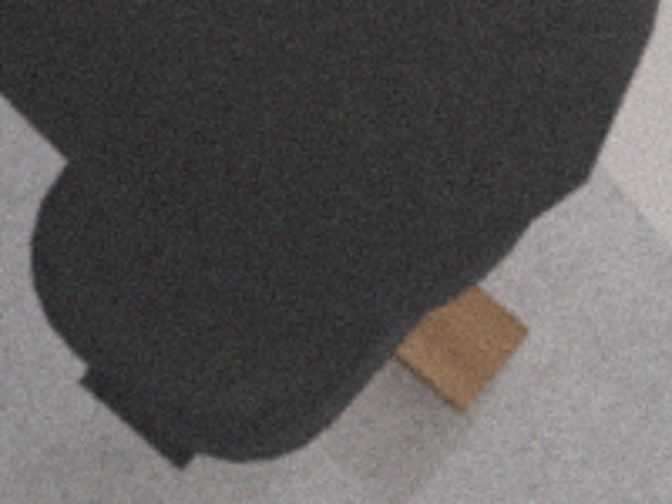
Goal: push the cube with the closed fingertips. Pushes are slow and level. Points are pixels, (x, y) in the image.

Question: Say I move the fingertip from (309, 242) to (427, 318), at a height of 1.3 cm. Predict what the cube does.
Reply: It slides along with almost no turn.
